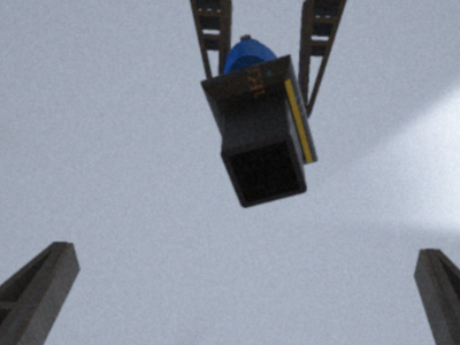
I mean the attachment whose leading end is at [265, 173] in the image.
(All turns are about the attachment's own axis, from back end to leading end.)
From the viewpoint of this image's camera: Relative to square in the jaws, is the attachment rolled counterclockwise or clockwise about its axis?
counterclockwise
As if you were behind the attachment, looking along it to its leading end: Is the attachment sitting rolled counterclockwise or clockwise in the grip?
clockwise
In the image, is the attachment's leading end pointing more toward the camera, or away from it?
toward
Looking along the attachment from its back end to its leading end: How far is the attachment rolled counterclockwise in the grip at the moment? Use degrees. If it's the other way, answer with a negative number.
-19
